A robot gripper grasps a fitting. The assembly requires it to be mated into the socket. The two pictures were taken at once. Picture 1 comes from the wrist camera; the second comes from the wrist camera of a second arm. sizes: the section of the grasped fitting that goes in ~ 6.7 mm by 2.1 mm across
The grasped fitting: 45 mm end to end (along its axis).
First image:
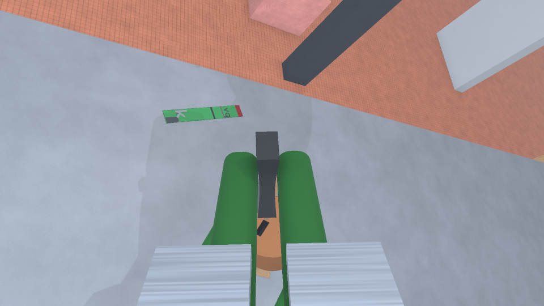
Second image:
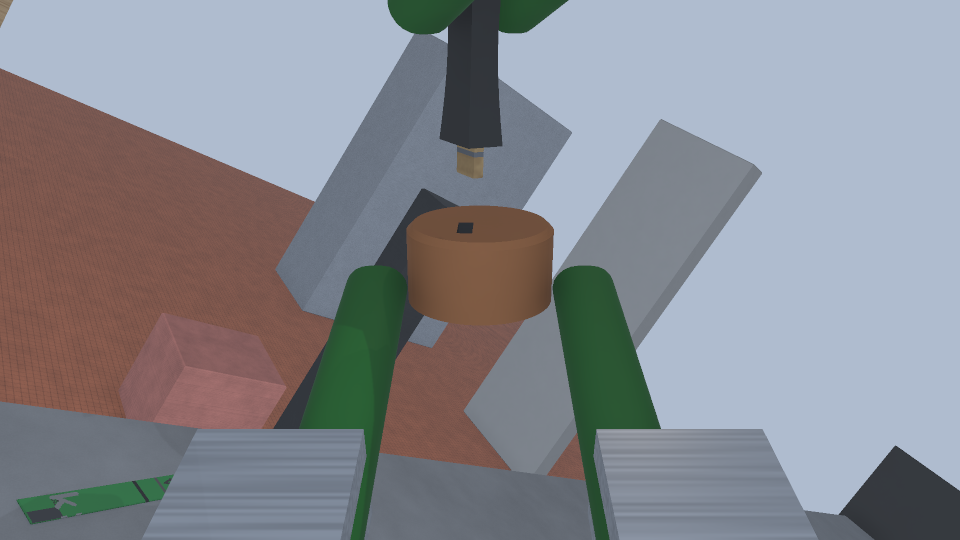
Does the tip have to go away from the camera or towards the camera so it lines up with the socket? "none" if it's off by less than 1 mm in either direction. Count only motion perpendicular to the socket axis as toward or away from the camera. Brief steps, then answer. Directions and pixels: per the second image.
The second image: tip at [469, 175], socket at [465, 227]
The first image: tip at [266, 212], socket at [262, 227]
Let g be the gap along the axis, d the offset away from the second image's camera, and s the offset to the right in the second image
s ≈ 0.9 mm
In the second image it looks 10.2 mm out along the axis: 0.96 g + 0.28 d = 10.2
In the first image it looks 6.2 mm out along the axis: 0.46 g + 0.77 d - 0.45 s = 6.2
Solving: g = 9.8 mm, d = 2.7 mm
Answer: Towards
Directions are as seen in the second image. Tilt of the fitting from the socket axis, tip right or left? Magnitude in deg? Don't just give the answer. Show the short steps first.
Tip at [469, 175]
30 mm back along its center line: [473, 11]
If it were straight, that would be at [469, 11]
The difference has a component of 3.8 px right
At about 5.54 px/mm, that's 3.8 / 5.54 = 0.7 mm
Its rear end leans asin(0.7 / 30) = 1° that way, so its tip points left
Answer: 1 degree left
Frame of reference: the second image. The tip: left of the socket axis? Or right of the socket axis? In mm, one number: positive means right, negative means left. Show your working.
Tip at [469, 175], socket at [465, 227]
Gap along the axis ≈ 9.9 mm
Pushed straight in, it lands at [469, 224]
Its miss has a component of 4.4 px right
Scale that way ≈ 5.06 px/mm
Offset = 4.4 / 5.06 = 0.9 mm
Answer: +0.9
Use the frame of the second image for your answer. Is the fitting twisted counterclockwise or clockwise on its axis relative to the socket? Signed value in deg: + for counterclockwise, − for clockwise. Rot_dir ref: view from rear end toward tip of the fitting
+32
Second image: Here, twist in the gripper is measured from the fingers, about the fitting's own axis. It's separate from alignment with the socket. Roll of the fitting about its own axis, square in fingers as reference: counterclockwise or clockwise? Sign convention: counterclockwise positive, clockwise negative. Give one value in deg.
+2
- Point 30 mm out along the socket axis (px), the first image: [260, 190]
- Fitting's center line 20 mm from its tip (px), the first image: [266, 186]
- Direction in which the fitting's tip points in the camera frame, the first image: [-0.02, 0.60, 0.80]
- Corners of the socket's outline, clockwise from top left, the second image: [458, 222], [473, 222], [472, 233], [456, 233]
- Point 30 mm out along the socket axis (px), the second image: [464, 69]
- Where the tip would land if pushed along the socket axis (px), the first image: [266, 223]
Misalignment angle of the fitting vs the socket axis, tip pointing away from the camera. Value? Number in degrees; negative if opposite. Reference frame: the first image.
+1
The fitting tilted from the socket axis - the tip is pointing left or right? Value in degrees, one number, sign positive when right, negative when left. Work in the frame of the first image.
-1
